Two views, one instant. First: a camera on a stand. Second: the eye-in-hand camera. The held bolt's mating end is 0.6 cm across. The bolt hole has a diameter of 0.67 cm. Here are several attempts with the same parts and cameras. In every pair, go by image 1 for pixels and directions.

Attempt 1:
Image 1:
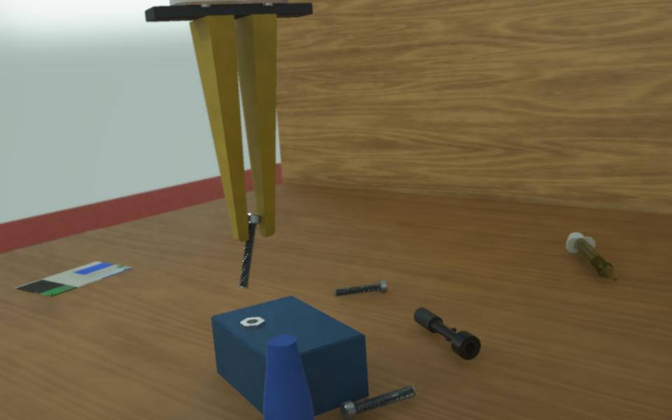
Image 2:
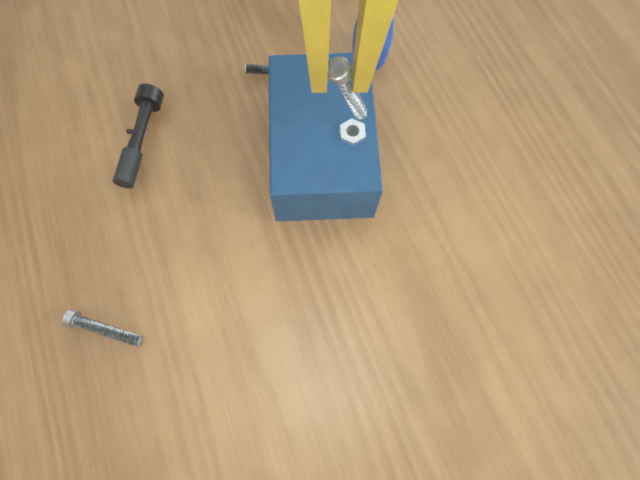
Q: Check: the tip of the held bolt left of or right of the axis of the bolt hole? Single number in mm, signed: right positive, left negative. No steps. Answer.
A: -3.1
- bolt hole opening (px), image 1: (252, 321)
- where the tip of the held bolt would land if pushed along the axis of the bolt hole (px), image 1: (246, 320)
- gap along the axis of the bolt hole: 19.4 mm

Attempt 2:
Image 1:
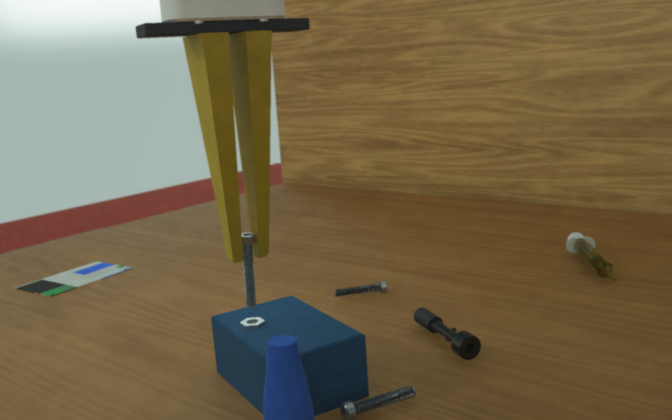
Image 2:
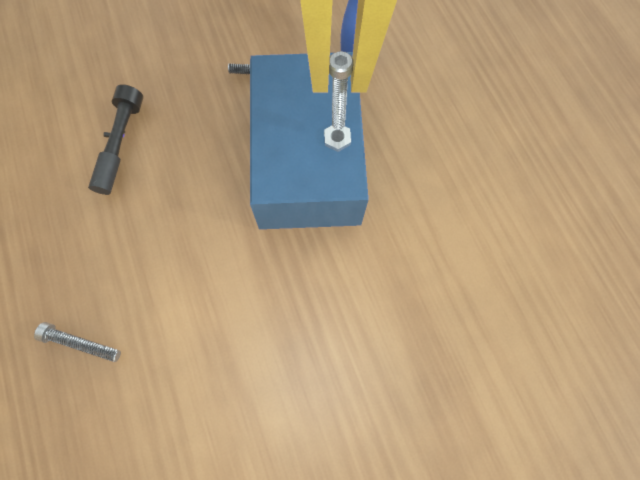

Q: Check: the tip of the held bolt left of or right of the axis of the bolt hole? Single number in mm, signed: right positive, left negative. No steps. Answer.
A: 0.1
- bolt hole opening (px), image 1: (252, 321)
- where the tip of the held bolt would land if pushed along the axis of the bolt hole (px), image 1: (252, 321)
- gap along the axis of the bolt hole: 9.2 mm

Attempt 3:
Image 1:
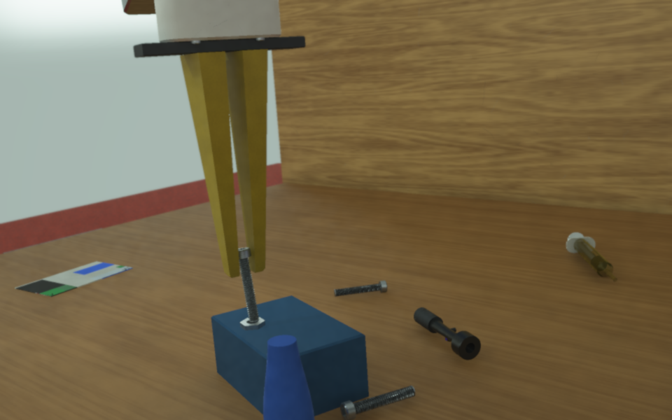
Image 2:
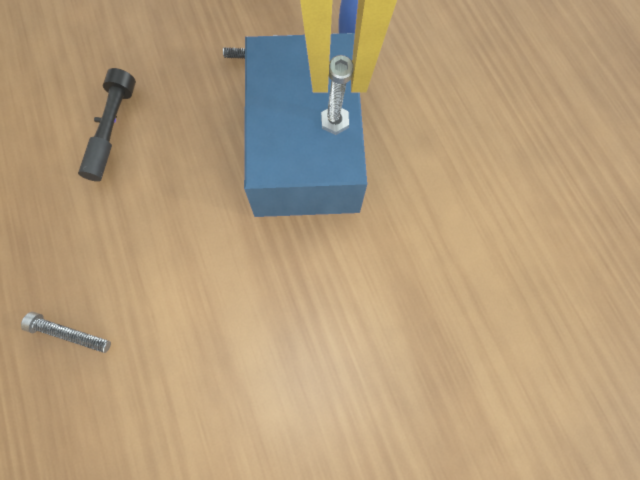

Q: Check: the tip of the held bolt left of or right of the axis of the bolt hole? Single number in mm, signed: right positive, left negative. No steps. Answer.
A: 1.2
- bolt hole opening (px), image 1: (252, 321)
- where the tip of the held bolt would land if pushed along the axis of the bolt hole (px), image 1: (254, 321)
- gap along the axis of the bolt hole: 0.5 mm

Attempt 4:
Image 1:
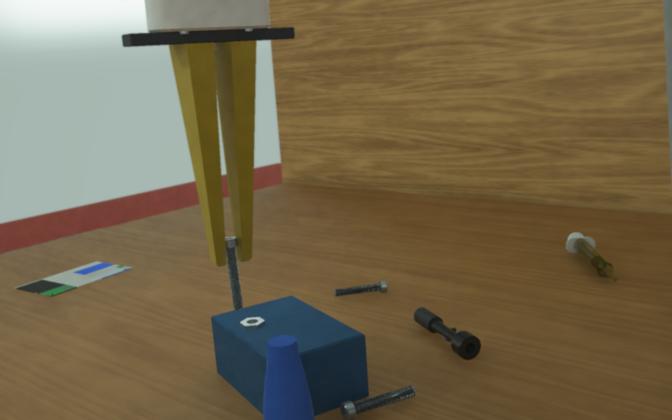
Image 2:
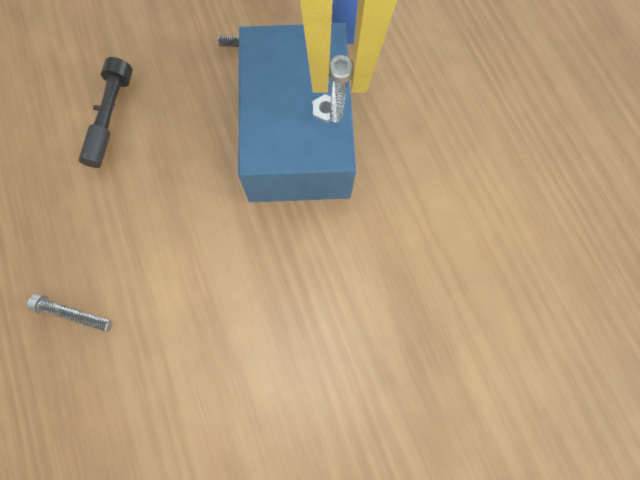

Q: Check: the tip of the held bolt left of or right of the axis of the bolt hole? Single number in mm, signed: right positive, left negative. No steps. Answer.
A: -7.0
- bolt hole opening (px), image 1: (252, 321)
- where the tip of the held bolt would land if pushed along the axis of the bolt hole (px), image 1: (239, 318)
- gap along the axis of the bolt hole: 5.7 mm
